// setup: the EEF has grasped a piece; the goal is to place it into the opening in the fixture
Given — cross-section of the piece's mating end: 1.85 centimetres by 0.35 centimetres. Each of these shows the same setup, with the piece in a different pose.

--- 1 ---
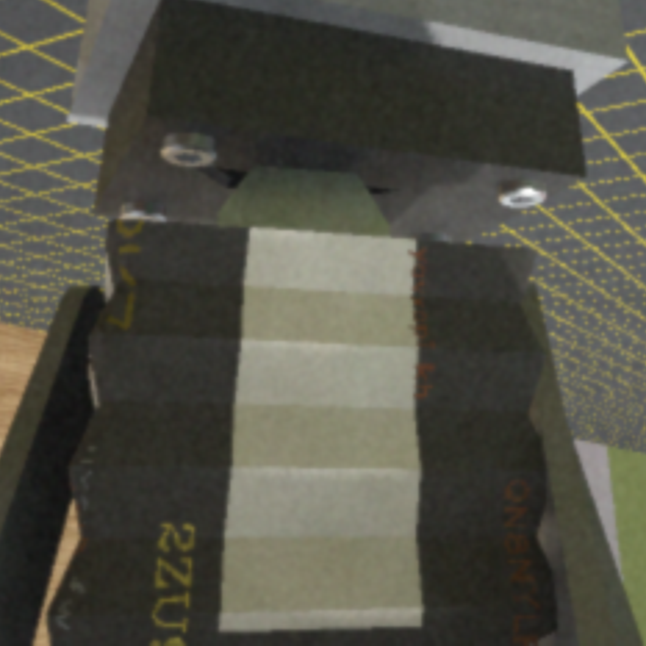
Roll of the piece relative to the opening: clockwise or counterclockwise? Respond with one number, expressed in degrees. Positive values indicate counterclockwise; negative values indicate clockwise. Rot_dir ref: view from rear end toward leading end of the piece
8

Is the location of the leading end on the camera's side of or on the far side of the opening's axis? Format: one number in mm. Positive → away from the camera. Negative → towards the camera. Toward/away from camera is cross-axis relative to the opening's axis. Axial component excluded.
-5.5

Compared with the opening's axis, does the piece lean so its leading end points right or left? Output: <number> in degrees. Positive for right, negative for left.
1

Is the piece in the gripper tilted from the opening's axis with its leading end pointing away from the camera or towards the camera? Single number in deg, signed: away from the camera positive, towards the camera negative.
0

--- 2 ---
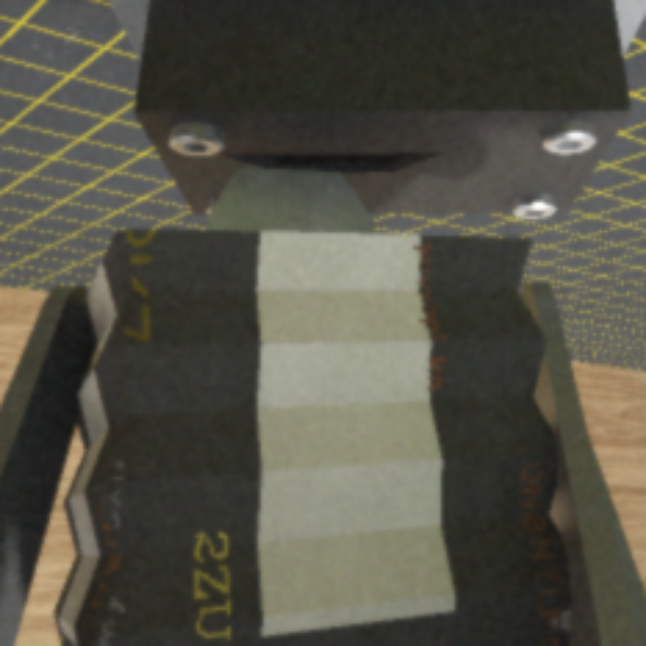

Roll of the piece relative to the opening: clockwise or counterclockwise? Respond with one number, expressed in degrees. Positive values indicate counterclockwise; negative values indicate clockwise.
-20

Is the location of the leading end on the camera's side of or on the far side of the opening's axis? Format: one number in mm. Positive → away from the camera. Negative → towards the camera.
-2.6

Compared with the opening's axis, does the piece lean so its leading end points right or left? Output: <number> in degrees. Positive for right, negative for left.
-4

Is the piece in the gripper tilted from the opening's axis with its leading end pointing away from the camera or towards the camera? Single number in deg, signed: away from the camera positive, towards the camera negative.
0

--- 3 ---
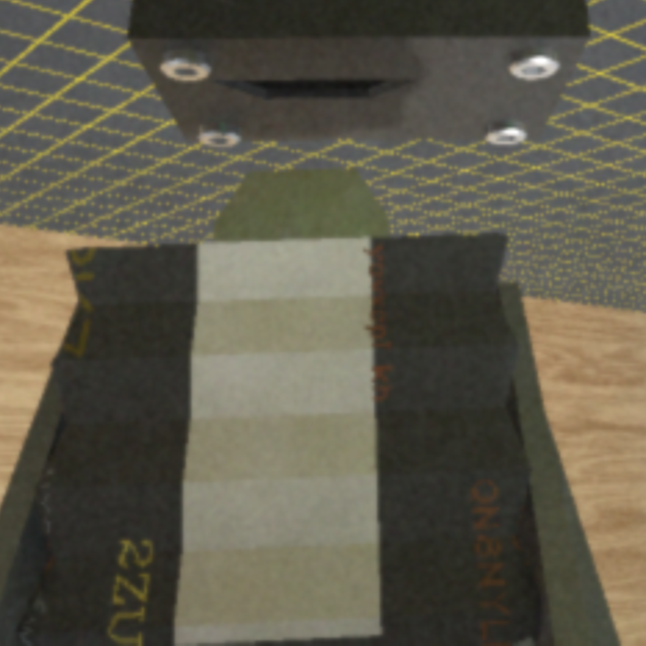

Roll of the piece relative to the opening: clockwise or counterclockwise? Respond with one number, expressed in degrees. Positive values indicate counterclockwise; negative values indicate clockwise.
0

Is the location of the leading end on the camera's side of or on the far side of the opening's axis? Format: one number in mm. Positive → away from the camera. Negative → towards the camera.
-6.0

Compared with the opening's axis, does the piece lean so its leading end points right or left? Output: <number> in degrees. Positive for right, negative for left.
-1

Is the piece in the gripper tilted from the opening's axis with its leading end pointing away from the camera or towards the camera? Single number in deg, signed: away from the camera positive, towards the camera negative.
1

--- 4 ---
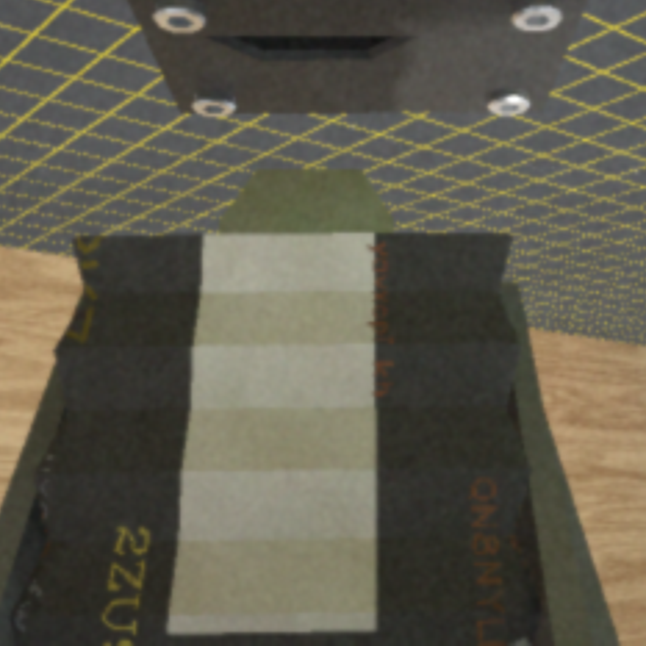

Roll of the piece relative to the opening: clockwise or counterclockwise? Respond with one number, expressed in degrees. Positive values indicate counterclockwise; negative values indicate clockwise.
0

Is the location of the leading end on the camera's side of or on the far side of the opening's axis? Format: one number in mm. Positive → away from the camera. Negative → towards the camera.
0.0

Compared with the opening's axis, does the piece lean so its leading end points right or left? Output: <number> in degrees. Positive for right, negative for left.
0

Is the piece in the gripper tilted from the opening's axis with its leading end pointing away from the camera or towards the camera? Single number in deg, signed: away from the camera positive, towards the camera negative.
0

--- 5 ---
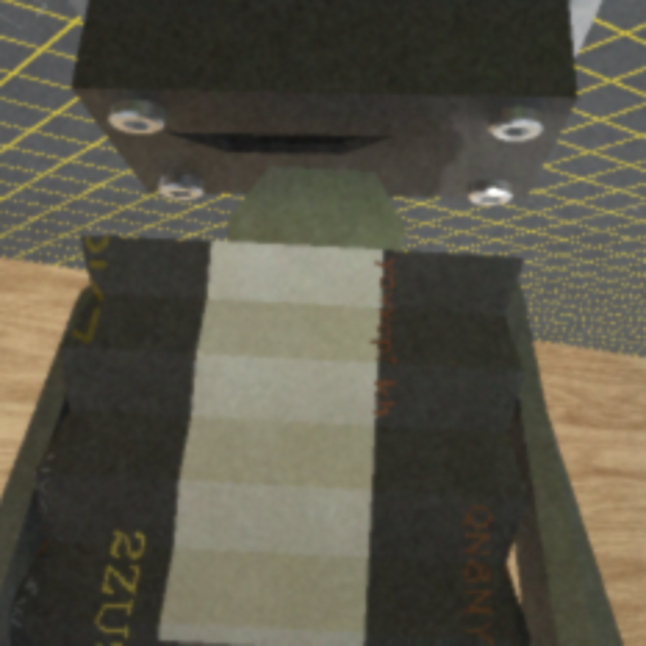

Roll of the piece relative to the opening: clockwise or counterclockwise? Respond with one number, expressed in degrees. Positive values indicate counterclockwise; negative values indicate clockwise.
0

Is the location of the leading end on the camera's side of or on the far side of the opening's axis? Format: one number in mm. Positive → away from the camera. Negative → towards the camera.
-1.5

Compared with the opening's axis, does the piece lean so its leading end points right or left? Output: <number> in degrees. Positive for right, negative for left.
2

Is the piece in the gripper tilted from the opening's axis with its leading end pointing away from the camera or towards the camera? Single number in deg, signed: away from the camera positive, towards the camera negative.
-2

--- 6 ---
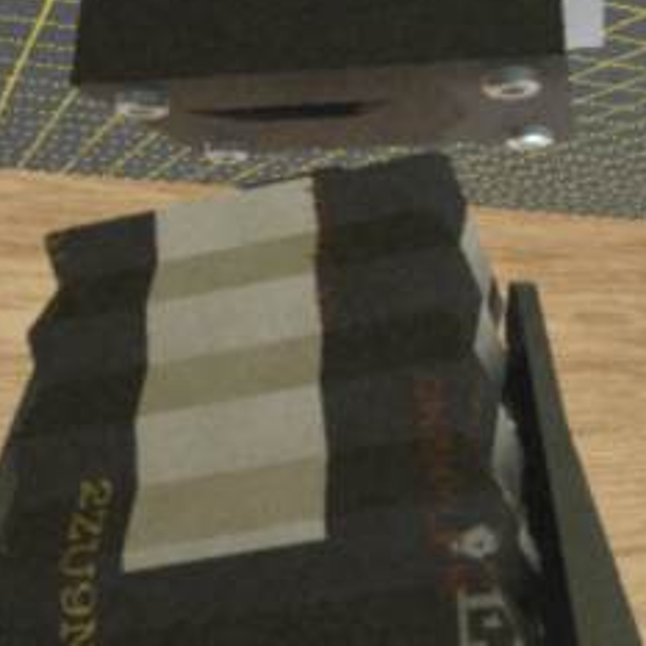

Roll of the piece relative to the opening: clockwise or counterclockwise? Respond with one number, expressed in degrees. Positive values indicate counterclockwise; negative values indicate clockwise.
1

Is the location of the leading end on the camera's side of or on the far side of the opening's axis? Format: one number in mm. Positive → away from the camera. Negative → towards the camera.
3.2

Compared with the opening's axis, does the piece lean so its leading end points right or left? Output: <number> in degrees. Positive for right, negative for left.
-3

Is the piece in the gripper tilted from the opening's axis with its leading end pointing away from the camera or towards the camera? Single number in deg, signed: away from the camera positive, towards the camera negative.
21

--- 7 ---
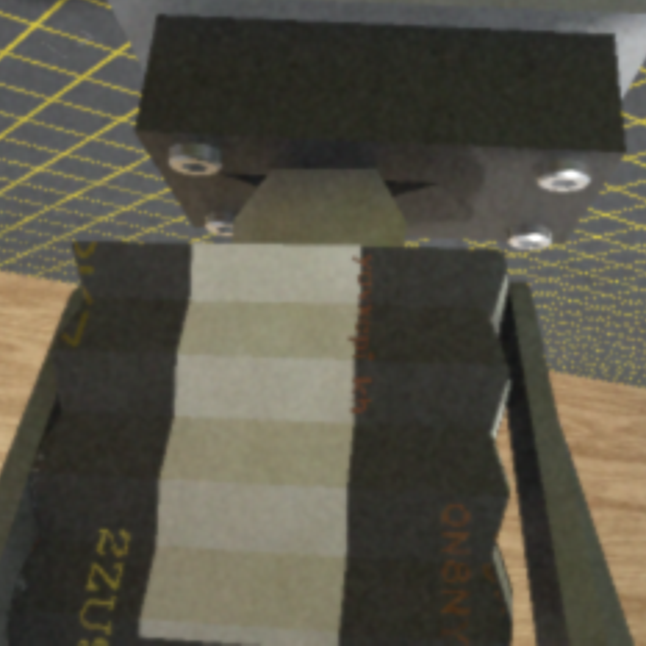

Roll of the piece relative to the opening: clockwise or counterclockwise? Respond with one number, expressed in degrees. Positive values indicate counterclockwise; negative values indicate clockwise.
7

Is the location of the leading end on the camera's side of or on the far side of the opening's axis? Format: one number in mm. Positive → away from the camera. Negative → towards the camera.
-5.9

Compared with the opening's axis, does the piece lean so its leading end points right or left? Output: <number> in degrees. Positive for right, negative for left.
0

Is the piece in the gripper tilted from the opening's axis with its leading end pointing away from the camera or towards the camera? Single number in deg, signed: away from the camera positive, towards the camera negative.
-3

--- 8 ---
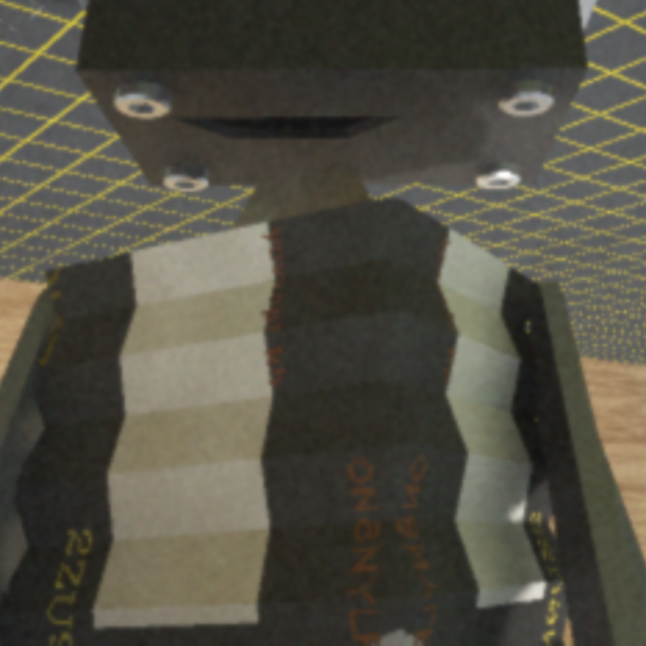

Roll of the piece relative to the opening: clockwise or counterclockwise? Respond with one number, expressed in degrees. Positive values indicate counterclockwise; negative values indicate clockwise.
28

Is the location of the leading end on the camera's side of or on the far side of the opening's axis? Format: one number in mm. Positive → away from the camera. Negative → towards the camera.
1.9

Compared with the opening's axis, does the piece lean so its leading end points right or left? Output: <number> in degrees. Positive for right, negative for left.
-2

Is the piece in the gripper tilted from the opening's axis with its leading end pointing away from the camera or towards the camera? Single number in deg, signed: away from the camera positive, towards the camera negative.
2
